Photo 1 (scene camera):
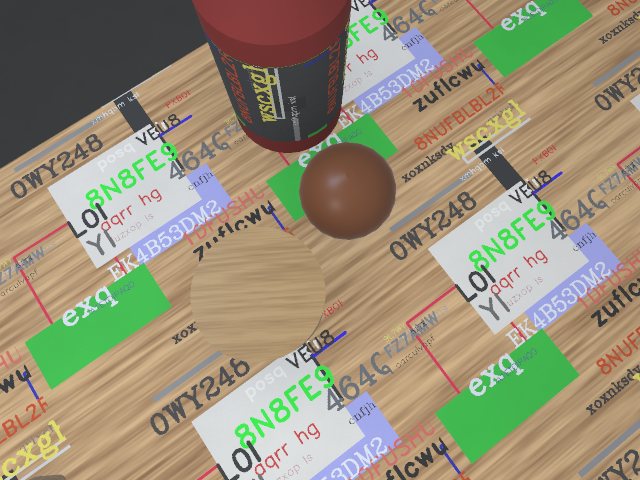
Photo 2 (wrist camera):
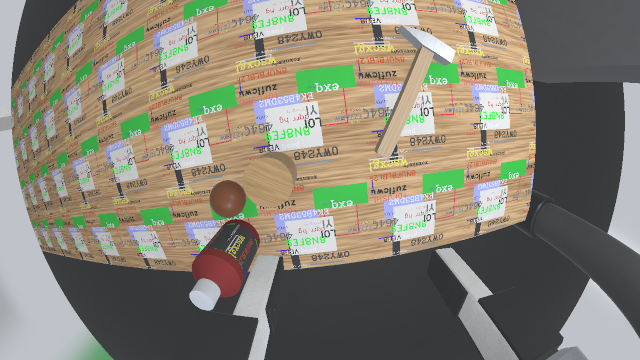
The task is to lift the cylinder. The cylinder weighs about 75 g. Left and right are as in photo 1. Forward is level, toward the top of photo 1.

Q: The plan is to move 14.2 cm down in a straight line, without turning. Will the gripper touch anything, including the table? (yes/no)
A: no
